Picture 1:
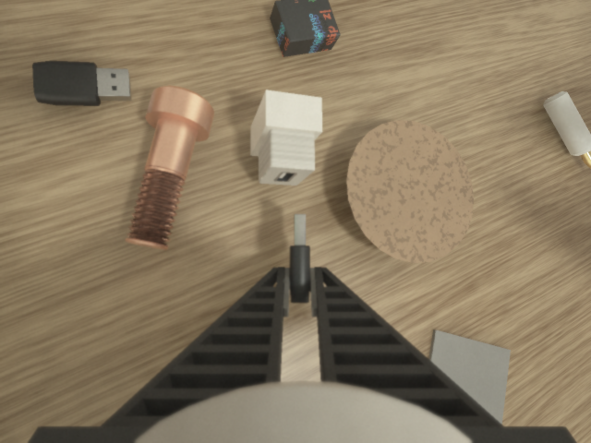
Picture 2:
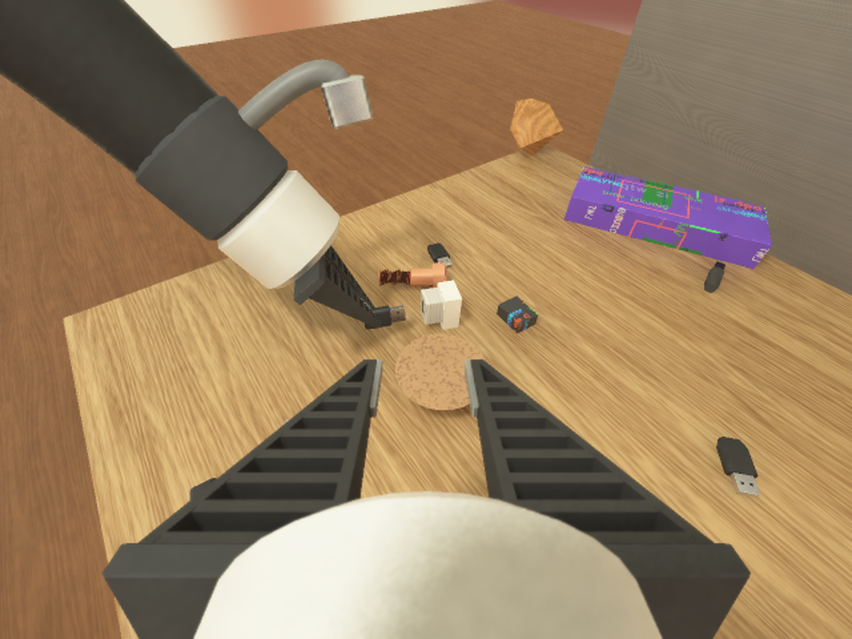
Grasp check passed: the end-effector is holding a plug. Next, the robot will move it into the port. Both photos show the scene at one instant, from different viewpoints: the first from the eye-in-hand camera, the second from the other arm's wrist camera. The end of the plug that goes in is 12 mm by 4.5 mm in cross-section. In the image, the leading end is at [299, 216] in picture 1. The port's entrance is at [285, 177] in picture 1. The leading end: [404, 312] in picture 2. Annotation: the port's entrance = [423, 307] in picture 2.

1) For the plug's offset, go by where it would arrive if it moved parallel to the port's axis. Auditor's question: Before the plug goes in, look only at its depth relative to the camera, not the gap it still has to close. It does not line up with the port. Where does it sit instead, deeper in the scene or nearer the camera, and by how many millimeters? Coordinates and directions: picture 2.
Nearer the camera, 6 mm
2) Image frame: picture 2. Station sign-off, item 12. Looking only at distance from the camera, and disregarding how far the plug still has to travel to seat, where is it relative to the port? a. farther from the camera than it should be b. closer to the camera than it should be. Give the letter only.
b
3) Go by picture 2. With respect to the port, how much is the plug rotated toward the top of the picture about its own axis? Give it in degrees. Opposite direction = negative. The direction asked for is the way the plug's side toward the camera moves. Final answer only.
17
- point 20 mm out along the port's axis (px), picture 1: [285, 225]
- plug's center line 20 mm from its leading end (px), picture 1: [299, 266]
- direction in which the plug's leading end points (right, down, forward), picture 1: [0.00, -0.99, 0.11]
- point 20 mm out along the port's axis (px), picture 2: [399, 311]
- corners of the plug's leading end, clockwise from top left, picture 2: [403, 304], [404, 307], [406, 320], [405, 317]
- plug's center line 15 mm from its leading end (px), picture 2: [386, 316]
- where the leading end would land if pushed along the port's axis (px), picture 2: [424, 309]
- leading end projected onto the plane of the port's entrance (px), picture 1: [299, 175]
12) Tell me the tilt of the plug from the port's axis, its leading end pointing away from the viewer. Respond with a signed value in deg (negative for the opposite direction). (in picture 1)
-2
